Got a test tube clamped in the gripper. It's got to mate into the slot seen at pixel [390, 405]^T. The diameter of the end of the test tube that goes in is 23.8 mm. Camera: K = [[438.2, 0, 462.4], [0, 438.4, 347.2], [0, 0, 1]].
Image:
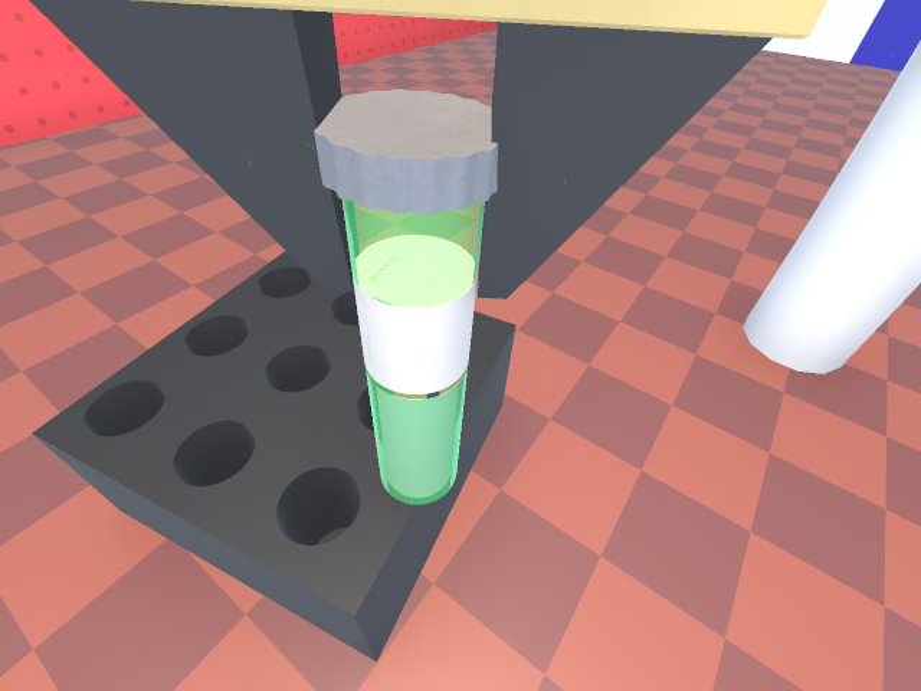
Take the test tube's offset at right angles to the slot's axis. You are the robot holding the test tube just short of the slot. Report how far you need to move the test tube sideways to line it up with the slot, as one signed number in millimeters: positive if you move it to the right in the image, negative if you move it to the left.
-7.3 mm
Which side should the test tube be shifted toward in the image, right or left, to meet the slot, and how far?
Left, 7.3 mm
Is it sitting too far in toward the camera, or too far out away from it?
Too far in toward the camera
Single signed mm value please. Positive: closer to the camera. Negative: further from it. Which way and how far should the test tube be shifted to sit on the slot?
-28.3
